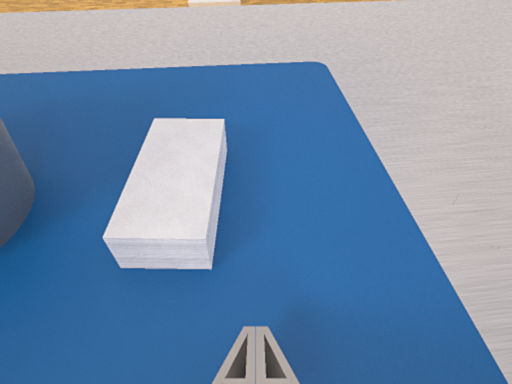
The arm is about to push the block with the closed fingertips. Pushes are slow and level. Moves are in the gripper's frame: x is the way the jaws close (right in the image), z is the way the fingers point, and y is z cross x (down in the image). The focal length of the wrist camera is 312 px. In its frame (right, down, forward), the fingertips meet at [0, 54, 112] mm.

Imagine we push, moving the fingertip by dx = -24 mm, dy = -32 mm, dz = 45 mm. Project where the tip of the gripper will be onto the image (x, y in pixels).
[206, 221]

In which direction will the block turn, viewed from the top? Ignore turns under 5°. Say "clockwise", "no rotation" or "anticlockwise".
clockwise

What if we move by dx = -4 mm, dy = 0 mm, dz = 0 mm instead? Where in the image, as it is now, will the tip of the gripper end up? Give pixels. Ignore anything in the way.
[244, 343]

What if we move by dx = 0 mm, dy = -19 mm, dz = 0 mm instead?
[256, 295]
